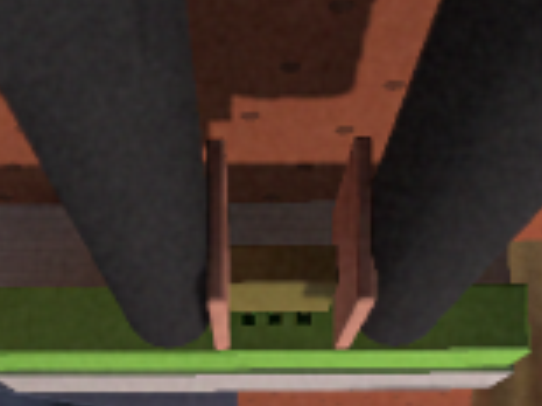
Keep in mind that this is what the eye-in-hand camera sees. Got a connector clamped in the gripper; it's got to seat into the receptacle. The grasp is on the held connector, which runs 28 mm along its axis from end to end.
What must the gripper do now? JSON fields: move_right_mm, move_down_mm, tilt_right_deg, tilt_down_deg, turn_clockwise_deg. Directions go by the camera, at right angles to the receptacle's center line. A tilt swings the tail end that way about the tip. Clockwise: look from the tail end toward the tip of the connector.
{"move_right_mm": 0.2, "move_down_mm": 0.0, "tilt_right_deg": 0, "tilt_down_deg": 0, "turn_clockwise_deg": 0}
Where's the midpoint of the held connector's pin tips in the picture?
(276, 308)
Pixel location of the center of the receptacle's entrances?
(275, 318)
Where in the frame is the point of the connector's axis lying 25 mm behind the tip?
(282, 270)
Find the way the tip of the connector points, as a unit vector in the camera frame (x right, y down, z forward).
[0.00, 0.10, 1.00]
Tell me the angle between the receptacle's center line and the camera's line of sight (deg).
13°
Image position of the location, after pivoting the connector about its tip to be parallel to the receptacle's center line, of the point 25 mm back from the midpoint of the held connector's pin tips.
(282, 270)
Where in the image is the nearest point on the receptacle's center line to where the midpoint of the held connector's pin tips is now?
(277, 308)
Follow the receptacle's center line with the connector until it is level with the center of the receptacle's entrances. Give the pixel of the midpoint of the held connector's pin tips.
(274, 318)
